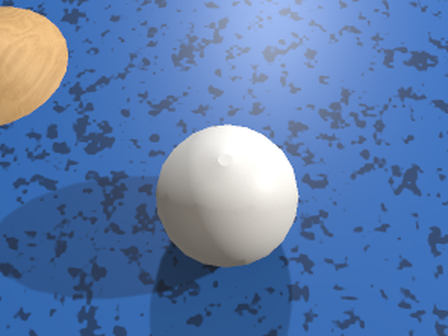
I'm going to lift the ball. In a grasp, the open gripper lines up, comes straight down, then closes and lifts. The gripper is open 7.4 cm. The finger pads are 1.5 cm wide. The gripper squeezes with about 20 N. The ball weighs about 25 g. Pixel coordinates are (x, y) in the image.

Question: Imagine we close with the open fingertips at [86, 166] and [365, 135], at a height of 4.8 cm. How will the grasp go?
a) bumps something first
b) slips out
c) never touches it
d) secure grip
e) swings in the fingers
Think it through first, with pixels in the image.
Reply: Way in: clear.
Between the pads: nothing. They close 0.6 cm short of it.
Answer: c
